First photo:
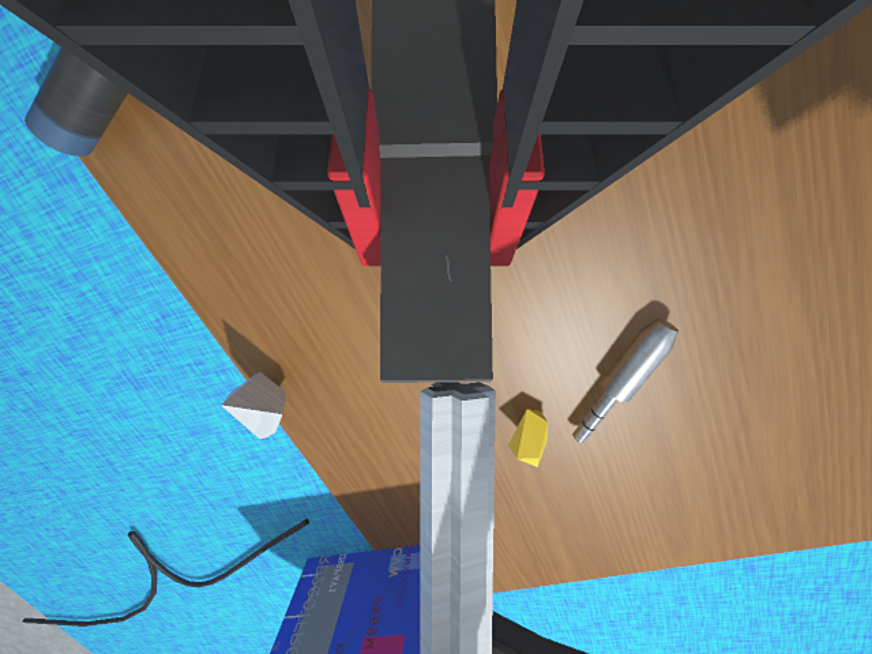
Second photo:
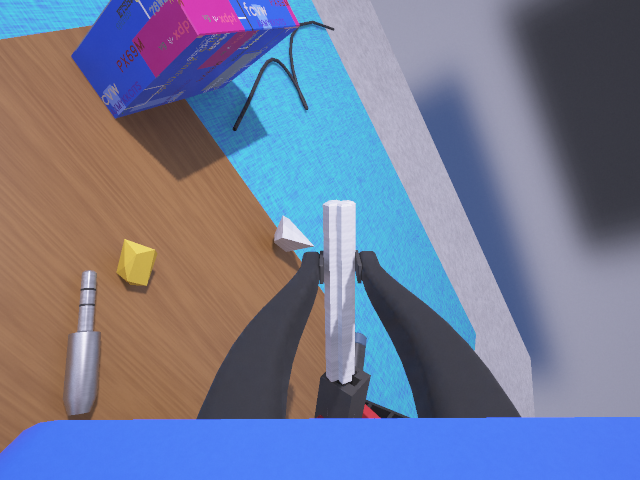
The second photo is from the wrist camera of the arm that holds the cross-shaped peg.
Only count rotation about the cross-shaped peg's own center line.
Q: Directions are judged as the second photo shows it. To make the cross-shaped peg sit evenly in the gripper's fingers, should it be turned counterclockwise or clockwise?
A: Clockwise
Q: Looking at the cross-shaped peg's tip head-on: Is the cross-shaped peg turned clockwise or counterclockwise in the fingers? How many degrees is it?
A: Clockwise, 28 degrees
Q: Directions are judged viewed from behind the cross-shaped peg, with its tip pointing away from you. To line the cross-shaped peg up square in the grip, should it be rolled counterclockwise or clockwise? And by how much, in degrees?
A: Clockwise, 28 degrees
